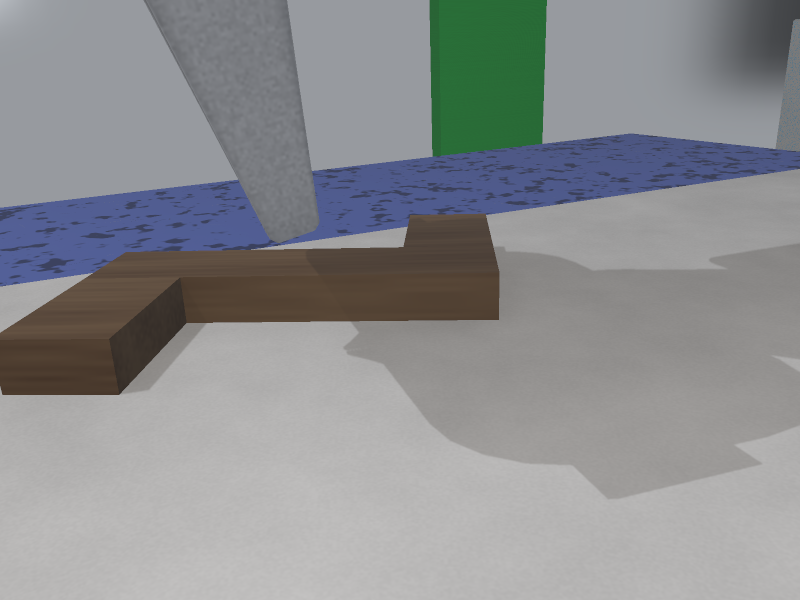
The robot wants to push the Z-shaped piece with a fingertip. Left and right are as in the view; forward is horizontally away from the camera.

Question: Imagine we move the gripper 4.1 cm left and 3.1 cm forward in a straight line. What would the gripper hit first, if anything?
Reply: Nothing
